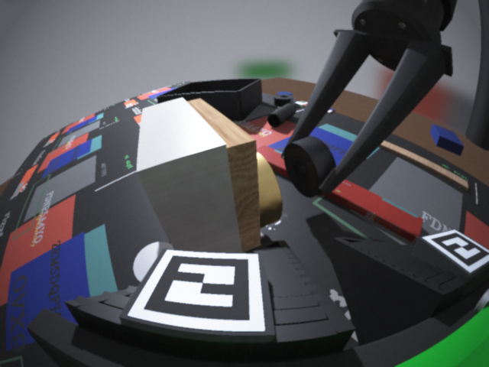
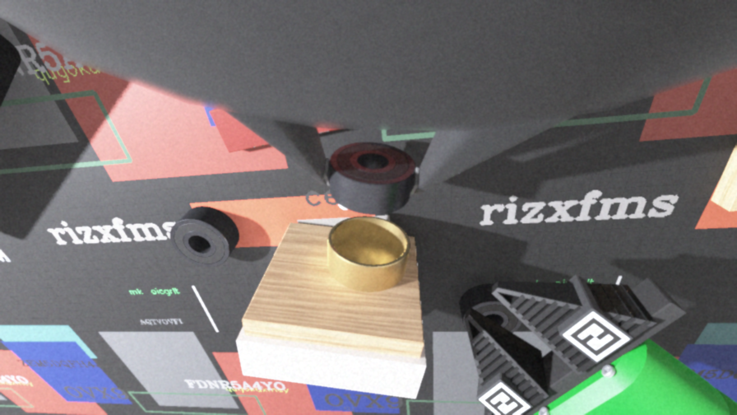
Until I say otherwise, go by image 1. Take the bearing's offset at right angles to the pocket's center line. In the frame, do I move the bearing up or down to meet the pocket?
down

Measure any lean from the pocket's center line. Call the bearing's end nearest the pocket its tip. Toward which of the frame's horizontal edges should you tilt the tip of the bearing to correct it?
Toward the top edge

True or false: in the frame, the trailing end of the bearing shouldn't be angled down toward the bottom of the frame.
False

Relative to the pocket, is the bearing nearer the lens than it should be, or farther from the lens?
Farther

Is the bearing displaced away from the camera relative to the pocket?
Yes

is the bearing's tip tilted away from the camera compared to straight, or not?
yes

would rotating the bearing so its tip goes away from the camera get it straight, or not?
no
